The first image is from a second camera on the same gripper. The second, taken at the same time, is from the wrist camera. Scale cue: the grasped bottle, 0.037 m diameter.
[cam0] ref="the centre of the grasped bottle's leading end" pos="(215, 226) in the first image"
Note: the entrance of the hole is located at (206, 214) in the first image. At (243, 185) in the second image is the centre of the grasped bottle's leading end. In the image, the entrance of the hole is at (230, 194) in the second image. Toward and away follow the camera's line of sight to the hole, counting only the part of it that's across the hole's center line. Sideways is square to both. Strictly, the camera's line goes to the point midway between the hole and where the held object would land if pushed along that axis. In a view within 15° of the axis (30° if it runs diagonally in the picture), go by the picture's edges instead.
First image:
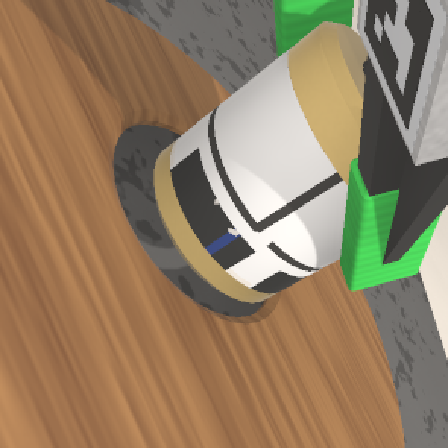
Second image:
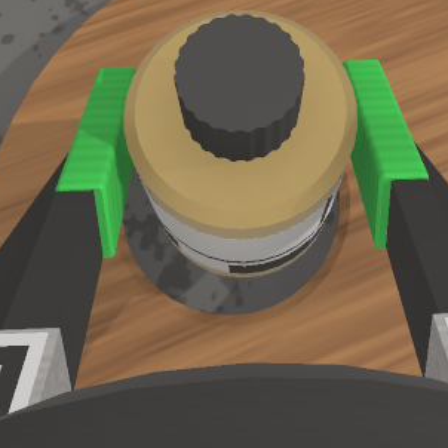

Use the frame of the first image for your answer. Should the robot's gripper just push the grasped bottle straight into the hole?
Yes. It's lined up and straight, so slide it straight in.
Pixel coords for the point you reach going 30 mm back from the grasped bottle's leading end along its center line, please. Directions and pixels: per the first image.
(331, 149)
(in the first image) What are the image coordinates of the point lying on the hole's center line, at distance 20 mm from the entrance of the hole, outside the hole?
(280, 163)
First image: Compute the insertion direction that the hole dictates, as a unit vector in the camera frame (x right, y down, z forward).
[-0.76, 0.42, 0.49]
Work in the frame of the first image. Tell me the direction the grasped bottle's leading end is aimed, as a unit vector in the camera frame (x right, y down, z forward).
[-0.76, 0.42, 0.49]
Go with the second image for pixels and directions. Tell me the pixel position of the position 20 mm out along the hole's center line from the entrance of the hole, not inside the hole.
(227, 163)
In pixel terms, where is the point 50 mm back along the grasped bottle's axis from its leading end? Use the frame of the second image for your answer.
(239, 85)
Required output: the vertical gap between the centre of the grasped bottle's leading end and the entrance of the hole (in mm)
0.1 mm
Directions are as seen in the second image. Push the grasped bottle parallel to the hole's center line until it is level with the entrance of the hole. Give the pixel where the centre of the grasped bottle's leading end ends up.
(243, 186)
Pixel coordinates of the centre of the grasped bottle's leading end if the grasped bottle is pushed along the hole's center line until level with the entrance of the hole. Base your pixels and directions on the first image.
(214, 227)
